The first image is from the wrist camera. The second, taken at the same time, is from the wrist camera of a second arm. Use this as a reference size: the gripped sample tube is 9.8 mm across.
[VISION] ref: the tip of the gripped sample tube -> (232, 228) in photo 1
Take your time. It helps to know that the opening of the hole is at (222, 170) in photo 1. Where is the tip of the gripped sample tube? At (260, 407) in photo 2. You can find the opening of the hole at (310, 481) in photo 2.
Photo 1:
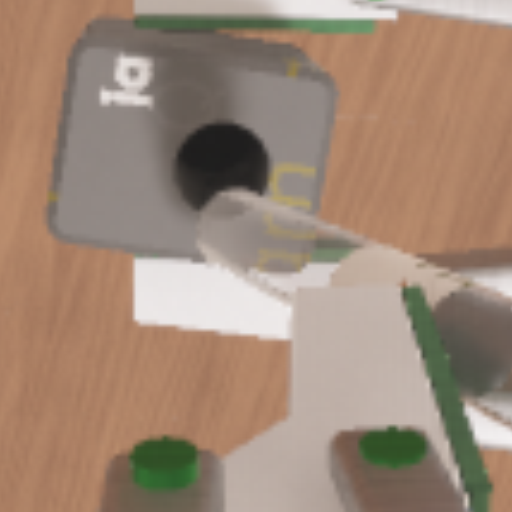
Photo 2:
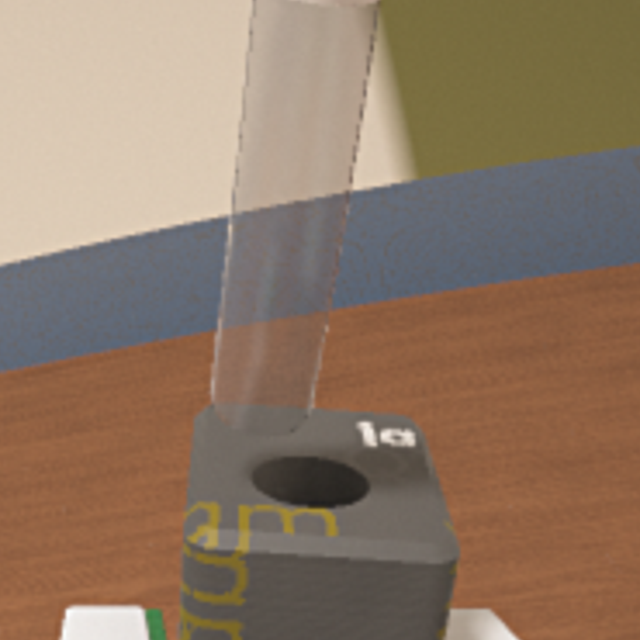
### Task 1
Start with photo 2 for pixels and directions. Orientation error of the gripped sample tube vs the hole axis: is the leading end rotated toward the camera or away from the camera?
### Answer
Away
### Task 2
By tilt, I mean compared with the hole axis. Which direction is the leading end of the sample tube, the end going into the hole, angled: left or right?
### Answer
left
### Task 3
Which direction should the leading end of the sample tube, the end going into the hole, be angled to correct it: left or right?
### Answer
right
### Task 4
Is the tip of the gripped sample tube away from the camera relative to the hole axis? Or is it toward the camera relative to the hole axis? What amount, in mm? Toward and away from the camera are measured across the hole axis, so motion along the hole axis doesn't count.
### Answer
Toward, 2 mm
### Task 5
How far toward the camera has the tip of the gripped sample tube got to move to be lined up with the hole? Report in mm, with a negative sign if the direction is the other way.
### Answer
-2
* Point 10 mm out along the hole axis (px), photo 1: (225, 182)
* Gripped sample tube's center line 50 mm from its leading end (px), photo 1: (407, 312)
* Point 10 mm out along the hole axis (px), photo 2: (318, 387)
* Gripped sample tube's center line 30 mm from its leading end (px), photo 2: (300, 122)
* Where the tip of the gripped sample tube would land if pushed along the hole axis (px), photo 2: (254, 485)
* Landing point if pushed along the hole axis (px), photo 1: (229, 216)
